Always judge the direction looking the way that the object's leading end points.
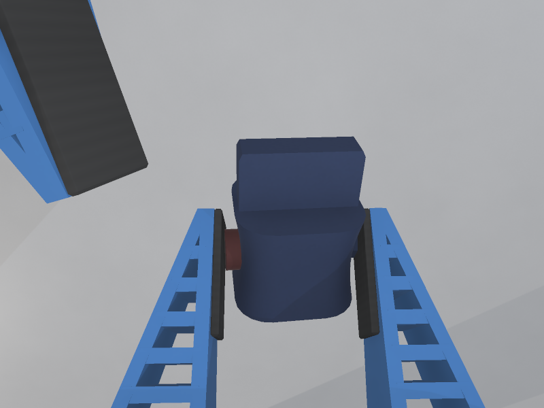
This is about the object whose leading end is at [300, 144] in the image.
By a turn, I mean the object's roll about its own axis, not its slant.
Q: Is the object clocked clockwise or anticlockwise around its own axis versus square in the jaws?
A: Clockwise

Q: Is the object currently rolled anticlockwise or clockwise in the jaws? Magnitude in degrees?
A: 7° clockwise
